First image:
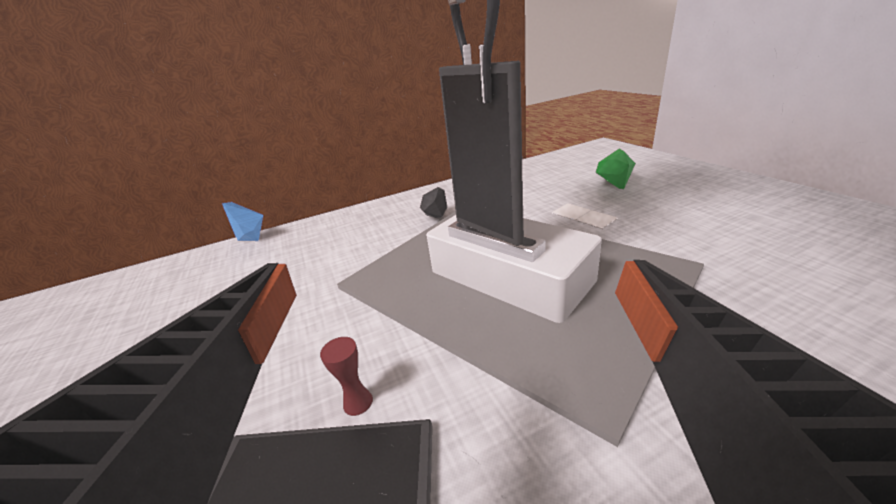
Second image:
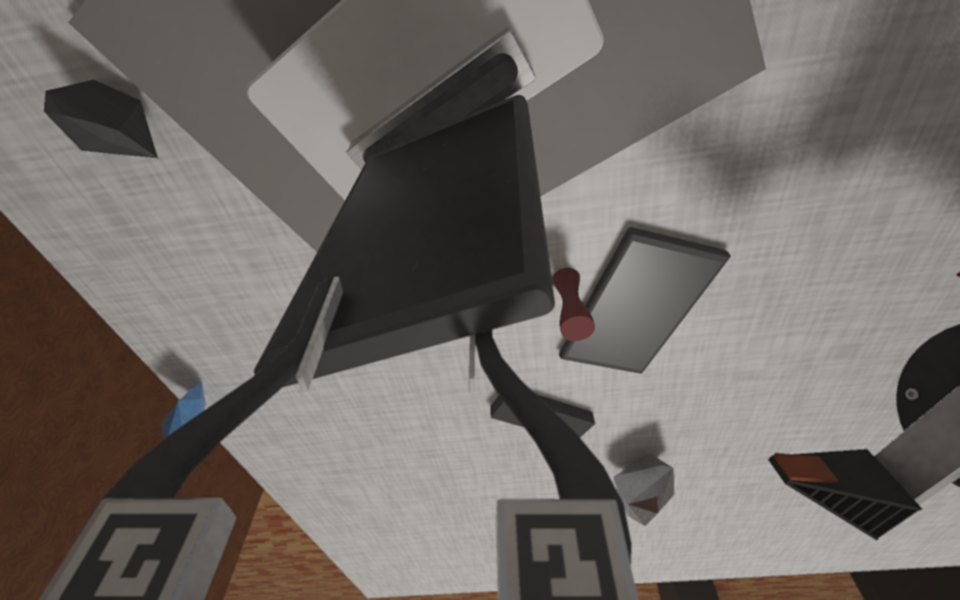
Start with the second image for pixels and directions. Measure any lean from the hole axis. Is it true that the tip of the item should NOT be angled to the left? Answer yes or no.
no
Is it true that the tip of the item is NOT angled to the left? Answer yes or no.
yes
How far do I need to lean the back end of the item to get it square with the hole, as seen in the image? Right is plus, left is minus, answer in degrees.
2°
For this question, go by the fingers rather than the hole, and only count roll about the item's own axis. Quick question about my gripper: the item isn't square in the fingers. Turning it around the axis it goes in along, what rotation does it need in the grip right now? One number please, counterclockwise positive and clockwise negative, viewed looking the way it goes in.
-23°
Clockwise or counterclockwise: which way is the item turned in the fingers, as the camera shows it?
counterclockwise
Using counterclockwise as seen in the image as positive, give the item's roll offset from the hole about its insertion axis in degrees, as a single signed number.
-11
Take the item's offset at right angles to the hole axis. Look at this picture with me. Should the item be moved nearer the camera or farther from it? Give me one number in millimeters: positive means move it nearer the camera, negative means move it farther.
+4.8 mm
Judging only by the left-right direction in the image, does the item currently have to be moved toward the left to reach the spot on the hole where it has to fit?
Yes
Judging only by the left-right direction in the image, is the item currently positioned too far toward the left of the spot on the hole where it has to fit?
No
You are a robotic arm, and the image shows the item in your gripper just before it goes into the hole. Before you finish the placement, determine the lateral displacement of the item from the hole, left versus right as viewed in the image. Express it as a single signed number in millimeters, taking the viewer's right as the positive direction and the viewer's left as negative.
+4.3 mm
